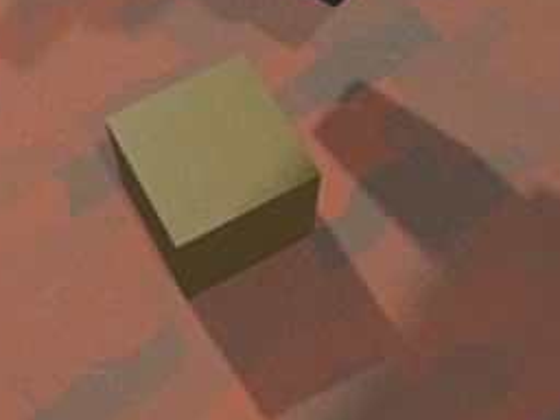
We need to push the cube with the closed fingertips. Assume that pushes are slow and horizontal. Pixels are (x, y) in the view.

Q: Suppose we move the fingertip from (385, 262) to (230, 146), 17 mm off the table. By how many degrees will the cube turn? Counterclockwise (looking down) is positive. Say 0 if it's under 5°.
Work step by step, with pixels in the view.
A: In the view, it goes mostly left.
The center of mass is at (214, 179). Projected to the push's height, it's at (213, 171).
The push's line passes above the center of mass.
Pushing left, above the center of mass, turns it counterclockwise.
Answer: 48
